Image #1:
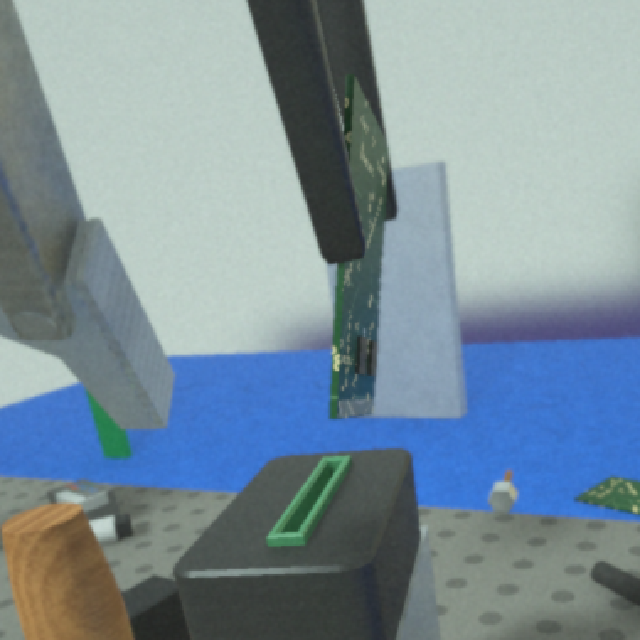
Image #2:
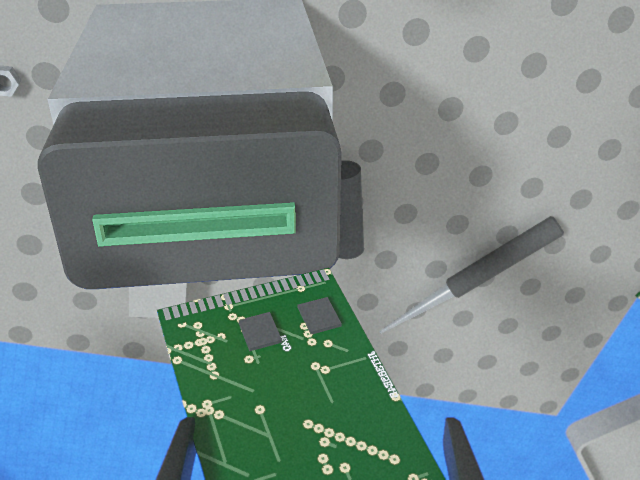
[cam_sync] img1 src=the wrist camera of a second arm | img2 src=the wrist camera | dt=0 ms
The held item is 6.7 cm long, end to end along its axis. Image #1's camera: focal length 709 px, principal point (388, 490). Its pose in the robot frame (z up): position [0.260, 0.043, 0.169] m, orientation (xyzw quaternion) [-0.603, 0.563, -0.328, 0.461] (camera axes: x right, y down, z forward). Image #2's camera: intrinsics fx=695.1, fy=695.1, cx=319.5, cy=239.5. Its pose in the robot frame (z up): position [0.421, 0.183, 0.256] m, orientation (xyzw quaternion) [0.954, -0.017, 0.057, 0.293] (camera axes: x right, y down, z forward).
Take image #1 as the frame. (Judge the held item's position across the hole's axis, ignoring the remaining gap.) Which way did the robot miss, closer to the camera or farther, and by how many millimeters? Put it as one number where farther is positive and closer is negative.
+8.0 mm

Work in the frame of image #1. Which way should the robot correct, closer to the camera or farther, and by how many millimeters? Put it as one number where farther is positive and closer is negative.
-8.0 mm
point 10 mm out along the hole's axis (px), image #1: (306, 449)

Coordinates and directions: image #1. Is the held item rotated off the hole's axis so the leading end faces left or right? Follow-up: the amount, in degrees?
12 deg left
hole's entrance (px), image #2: (196, 227)
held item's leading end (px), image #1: (353, 416)
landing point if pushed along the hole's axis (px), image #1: (361, 471)
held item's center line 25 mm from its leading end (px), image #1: (359, 308)
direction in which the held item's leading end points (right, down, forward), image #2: [-0.36, -0.64, 0.68]
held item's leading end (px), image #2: (245, 289)
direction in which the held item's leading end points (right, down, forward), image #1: [-0.06, 0.99, 0.14]
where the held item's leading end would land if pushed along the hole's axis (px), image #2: (244, 255)
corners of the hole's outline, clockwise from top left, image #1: (327, 459), (341, 458), (296, 530), (278, 531)

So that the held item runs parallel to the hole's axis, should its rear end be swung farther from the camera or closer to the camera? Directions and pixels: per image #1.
closer

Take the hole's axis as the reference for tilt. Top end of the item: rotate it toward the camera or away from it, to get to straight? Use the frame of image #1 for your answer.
Toward

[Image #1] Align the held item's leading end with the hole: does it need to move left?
yes

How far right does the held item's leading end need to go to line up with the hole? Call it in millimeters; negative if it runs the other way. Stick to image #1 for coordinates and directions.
-11.9

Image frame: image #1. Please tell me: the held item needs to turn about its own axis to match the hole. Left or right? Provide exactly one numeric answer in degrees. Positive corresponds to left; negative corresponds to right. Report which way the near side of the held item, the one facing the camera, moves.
0
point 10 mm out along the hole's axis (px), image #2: (195, 250)
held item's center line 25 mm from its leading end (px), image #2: (280, 371)
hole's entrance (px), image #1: (314, 490)
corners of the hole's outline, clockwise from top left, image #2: (102, 226), (287, 215), (287, 228), (105, 239)

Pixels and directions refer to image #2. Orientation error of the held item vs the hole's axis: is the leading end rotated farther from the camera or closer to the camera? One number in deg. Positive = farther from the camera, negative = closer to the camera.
-8

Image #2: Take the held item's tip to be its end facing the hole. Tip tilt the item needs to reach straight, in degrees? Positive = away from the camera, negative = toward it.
+8°

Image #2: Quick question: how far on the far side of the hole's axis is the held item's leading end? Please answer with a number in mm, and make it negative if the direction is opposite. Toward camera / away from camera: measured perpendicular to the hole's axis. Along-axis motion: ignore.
8.4

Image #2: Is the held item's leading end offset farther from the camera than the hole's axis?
yes

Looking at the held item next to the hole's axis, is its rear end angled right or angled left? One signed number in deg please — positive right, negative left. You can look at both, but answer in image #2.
15
